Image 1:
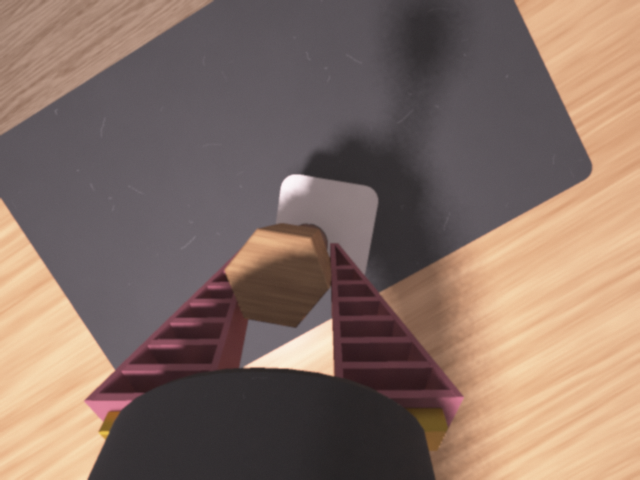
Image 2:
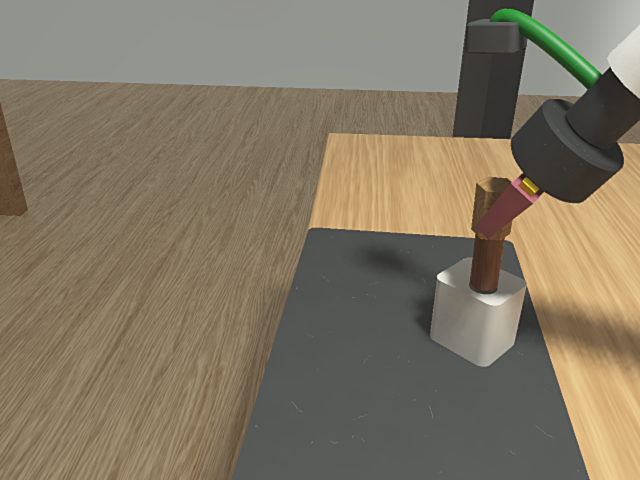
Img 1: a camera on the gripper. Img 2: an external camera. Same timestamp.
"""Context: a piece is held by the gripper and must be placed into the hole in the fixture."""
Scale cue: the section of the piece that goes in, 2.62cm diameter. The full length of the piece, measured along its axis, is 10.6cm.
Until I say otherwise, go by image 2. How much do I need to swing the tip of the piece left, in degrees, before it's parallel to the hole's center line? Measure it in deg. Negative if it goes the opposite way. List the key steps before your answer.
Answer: Tip at [483, 284]
50 mm back along its center line: [489, 239]
If it were straight, that would be at [491, 238]
The difference has a component of 1.7 px left
At about 1.14 px/mm, that's 1.7 / 1.14 = 1.5 mm
Its rear end leans asin(1.5 / 50) = 2° that way, so its tip points right
Answer: 2
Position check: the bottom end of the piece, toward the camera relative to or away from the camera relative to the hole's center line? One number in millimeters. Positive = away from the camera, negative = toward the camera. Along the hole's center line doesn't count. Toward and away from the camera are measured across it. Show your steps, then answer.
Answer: Tip at [483, 284], hole at [483, 286]
Gap along the axis ≈ 2.3 mm
Pushed straight in, it lands at [483, 286]
Its miss has a component of 0.0 px away from the camera
Scale that way ≈ 0.56 px/mm
Offset = 0.0 / 0.56 = 0.0 mm
Answer: 0.0
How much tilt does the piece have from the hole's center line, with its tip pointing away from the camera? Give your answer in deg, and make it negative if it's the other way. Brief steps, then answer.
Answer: If it were straight, the piece would be seen about 58° from end-on
It's seen about 56° from end-on
Its rear end leans 58 - 56 = 2° toward the camera, so its tip points away from the camera
Answer: 2
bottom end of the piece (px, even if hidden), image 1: [307, 244]
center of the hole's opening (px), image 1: [307, 244]
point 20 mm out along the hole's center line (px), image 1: [305, 248]
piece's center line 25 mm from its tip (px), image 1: [303, 249]
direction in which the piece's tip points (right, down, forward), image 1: [0.05, -0.09, 0.99]
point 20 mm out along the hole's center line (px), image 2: [486, 268]
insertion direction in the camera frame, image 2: [-0.01, 0.87, 0.49]
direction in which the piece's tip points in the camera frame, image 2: [0.03, 0.86, 0.51]
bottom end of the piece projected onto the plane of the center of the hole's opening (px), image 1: [307, 244]
